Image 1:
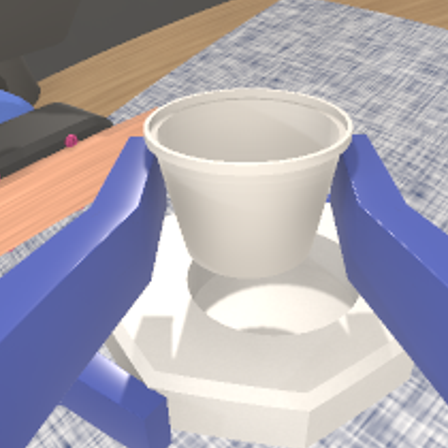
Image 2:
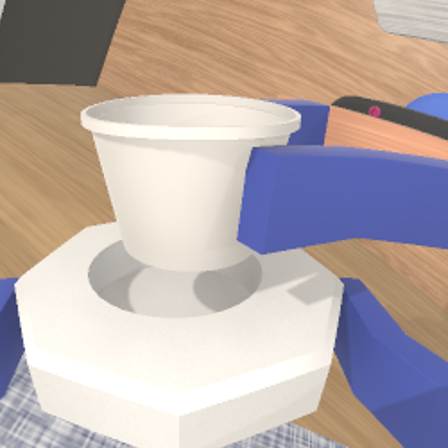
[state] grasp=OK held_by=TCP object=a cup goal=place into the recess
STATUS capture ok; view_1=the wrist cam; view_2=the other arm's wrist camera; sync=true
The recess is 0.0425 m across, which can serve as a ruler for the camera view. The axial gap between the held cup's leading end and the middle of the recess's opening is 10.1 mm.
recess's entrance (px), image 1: (275, 273)
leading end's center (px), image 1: (249, 239)
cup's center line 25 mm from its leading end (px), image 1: (248, 138)
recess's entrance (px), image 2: (175, 266)
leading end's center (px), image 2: (189, 238)
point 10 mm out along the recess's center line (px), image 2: (174, 229)
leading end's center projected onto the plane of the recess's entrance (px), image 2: (189, 277)
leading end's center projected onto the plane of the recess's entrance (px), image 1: (249, 273)
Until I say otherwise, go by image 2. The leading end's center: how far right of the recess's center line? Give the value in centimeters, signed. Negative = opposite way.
+0.33
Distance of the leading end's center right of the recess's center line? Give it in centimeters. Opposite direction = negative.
+0.33
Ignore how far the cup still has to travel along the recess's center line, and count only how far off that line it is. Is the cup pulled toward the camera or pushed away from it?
pulled
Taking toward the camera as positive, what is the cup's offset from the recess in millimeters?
5.2 mm
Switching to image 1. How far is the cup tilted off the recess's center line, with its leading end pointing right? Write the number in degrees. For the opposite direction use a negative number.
0
